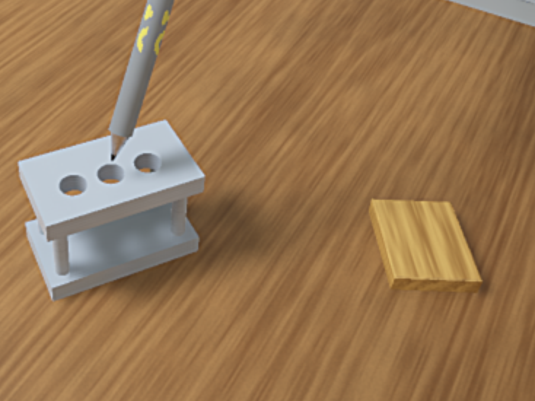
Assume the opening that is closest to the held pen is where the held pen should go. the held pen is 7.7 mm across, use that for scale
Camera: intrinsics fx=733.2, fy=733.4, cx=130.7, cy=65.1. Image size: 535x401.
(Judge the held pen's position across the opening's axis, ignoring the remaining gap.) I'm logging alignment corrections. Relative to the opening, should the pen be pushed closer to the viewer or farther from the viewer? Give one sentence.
It should be pushed farther from the viewer.
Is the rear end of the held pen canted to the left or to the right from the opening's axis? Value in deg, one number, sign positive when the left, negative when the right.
-17
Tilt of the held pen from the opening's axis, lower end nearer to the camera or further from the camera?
nearer
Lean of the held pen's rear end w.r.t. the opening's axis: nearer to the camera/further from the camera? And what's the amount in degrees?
24 degrees further
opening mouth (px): (110, 173)
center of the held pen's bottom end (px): (112, 160)
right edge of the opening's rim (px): (125, 173)
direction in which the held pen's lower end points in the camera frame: [-0.28, 0.93, 0.22]
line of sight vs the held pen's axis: 70 degrees
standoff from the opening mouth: 6.9 mm
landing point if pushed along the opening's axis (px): (112, 176)
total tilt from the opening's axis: 29 degrees
